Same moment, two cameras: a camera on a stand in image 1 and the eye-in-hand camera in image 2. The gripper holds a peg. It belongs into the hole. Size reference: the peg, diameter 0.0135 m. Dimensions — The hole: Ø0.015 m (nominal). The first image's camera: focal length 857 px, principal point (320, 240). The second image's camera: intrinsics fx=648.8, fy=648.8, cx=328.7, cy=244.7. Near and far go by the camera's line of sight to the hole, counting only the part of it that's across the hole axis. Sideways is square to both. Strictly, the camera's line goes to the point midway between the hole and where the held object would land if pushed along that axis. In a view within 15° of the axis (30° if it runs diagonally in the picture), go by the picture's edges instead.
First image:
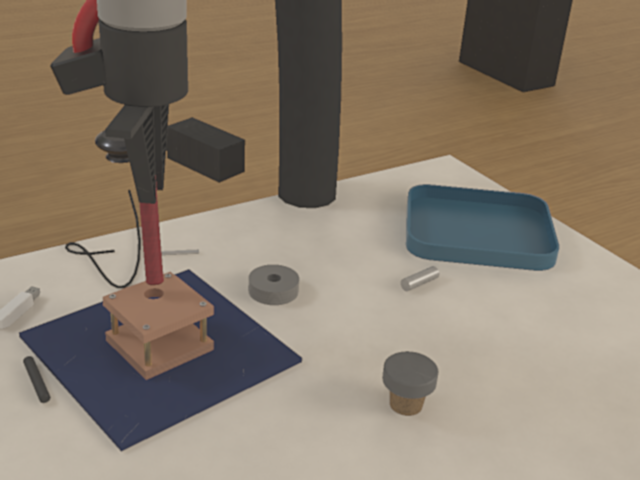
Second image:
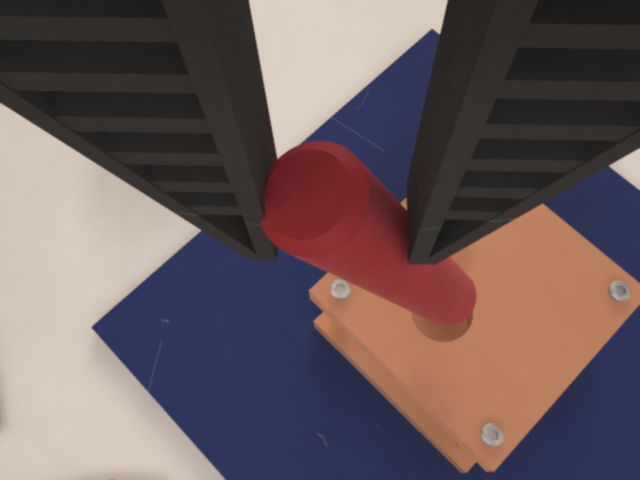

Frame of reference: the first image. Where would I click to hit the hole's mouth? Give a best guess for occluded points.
(153, 293)
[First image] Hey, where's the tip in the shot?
(155, 283)
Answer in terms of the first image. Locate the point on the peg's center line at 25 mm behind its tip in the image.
(152, 251)
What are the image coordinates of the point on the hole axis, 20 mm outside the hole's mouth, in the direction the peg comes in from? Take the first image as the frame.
(152, 271)
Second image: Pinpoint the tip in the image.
(447, 296)
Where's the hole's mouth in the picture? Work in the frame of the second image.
(442, 311)
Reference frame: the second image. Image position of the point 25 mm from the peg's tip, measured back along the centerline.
(424, 280)
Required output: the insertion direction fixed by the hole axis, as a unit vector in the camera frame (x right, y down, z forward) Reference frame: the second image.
[0.01, 0.34, 0.94]
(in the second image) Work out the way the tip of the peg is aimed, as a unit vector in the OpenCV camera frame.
[0.35, 0.20, 0.92]
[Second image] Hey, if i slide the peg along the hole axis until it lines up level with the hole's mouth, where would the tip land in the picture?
(441, 306)
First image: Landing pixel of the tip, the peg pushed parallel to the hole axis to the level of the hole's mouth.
(155, 293)
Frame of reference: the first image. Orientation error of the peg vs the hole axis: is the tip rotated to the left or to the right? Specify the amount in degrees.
Right, 2°
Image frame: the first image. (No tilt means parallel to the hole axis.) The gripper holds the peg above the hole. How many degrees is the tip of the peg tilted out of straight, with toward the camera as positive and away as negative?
+21°
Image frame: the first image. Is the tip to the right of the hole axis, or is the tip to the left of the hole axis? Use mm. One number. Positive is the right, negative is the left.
1.2
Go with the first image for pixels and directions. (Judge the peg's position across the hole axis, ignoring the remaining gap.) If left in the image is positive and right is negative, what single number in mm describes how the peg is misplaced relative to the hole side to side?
-1.2 mm
